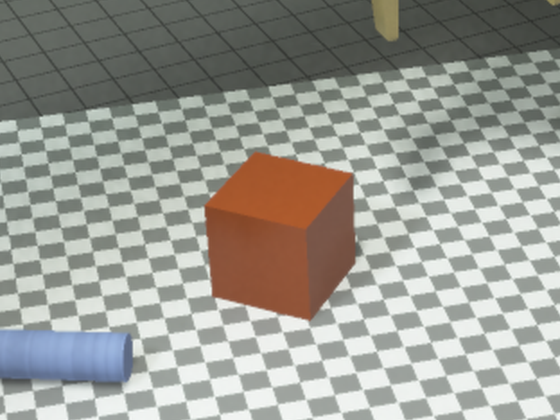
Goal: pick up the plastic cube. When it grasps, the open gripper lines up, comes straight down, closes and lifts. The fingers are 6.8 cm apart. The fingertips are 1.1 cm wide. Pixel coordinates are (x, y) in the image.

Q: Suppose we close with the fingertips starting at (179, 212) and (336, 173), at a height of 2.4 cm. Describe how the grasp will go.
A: It slips out as the fingers close.
